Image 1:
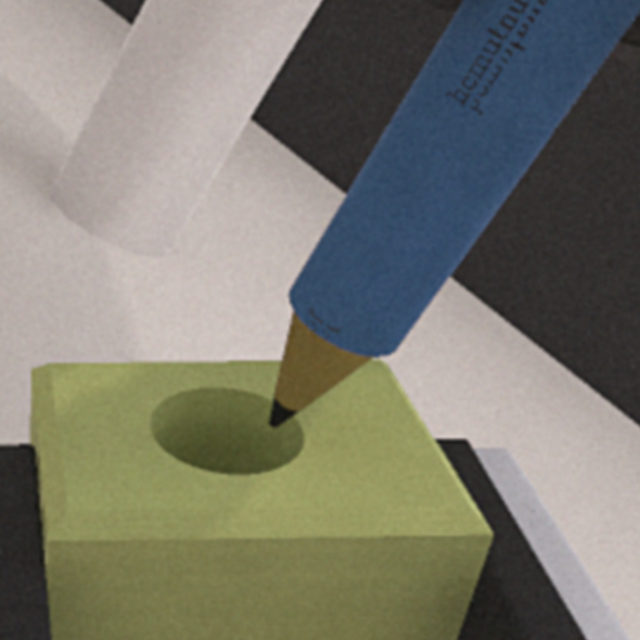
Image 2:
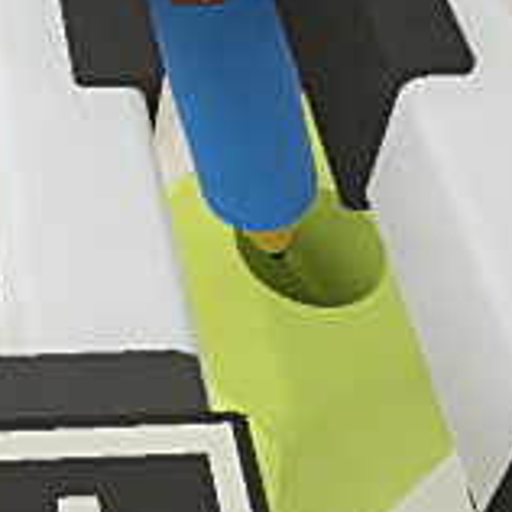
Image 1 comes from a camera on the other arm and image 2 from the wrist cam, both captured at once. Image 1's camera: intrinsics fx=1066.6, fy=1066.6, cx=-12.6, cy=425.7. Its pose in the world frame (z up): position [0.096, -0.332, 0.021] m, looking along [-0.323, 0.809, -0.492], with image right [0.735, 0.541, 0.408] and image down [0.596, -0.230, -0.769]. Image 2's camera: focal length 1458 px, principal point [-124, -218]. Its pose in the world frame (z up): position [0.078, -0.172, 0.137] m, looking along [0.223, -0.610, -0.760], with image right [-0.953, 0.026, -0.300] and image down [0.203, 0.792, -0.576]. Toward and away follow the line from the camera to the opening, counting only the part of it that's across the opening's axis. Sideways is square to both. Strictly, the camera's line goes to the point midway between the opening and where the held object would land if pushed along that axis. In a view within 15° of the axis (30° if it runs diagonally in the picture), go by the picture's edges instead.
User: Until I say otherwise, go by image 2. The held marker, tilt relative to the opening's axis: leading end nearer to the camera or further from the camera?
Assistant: Further
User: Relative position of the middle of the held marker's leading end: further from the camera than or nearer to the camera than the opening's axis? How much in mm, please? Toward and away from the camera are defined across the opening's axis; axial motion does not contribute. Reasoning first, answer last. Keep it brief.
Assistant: Image 2: leading end at [277, 256], opening at [309, 242]
Image 1: leading end at [273, 424], opening at [226, 428]
Let g be the gap along the axis, d the offset away from image 2's camera, and s the offset to the right in image 2
s ≈ -2.6 mm
In image 2 it looks -2.6 mm out along the axis: 0.63 g + 0.77 d + 0.01 s = -2.6
In image 1 it looks 1.2 mm out along the axis: 0.83 g - 0.39 d + 0.41 s = 1.2
Solving: g = 0.8 mm, d = -4.0 mm
Answer: Nearer, 4.0 mm
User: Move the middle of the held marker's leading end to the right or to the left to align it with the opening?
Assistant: Right
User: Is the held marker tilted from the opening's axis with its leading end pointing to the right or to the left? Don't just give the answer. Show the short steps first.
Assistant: Leading end at [277, 256]
30 mm back along its center line: [235, 88]
If it were straight, that would be at [333, 60]
The difference has a component of 85.0 px to the left
At about 11.21 px/mm, that's 85.0 / 11.21 = 7.6 mm
Its rear end leans asin(7.6 / 30) = 15° that way, so its leading end points to the right
Answer: Right
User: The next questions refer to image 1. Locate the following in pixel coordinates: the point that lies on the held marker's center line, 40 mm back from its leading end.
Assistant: [503, 74]
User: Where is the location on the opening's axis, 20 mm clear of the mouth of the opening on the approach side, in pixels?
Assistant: [252, 256]
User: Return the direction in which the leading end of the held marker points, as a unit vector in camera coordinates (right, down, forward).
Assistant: [-0.29, 0.70, 0.65]
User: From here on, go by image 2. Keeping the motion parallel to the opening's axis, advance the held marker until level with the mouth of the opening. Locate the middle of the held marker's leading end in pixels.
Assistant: [276, 261]
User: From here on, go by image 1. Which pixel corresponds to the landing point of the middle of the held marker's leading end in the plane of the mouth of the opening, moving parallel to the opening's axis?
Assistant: [272, 430]
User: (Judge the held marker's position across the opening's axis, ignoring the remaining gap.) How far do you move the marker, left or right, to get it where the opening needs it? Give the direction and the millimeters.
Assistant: 4.7 mm left
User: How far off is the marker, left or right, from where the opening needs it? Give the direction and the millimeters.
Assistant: 4.7 mm right
